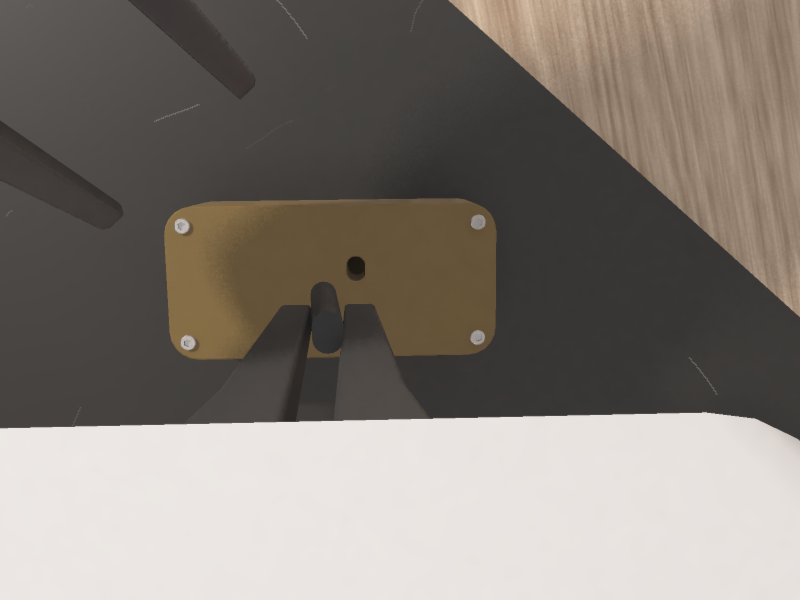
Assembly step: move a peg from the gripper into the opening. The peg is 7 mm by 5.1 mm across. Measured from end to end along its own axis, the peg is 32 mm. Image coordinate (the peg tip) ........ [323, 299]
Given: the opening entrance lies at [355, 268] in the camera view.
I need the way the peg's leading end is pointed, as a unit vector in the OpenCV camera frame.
[-0.11, -0.16, 0.98]
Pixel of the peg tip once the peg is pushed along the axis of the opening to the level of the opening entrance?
[337, 256]
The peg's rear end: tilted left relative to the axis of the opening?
no
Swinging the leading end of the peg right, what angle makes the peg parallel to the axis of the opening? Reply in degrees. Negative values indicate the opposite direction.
+4
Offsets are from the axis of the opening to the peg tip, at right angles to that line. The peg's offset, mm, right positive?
-5 mm
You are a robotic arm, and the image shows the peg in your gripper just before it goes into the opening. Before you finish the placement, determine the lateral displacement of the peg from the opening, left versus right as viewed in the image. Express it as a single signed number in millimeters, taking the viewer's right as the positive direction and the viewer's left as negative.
-5 mm
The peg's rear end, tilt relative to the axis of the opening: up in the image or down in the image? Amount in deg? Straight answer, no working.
0°
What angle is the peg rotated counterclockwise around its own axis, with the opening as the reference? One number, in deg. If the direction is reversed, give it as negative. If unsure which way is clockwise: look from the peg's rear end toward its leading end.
0
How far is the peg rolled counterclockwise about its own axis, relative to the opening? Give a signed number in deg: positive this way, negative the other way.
0
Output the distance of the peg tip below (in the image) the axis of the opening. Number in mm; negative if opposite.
-4
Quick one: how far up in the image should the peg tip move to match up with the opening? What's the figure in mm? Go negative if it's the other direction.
-4
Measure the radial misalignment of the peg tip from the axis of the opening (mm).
6
